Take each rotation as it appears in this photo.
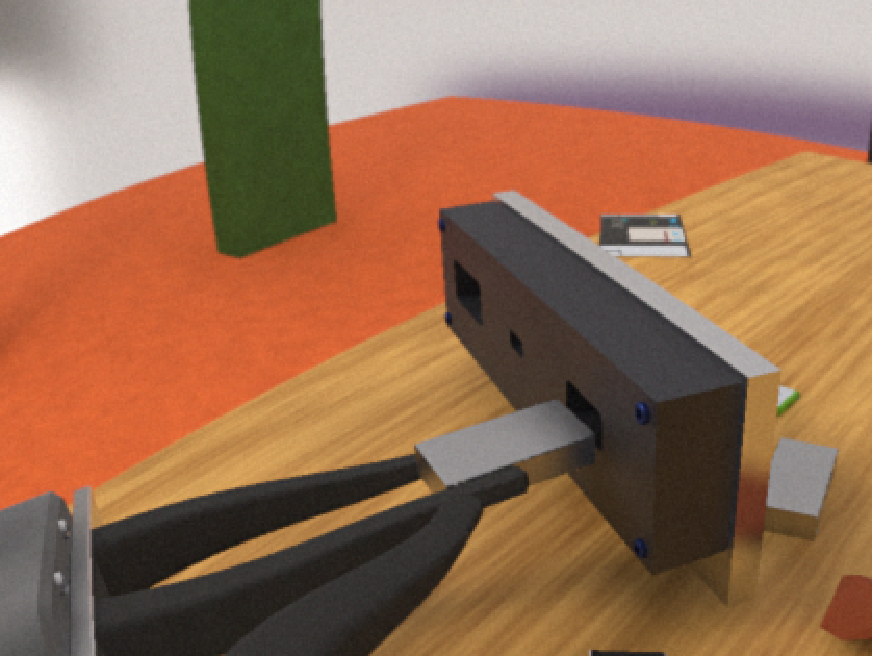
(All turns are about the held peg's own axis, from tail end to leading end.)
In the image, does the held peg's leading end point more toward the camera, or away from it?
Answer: Away

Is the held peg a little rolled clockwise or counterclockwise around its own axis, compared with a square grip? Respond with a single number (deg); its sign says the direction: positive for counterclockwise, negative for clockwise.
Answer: -16

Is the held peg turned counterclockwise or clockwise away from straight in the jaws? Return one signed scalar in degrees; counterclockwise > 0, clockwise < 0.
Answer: -16
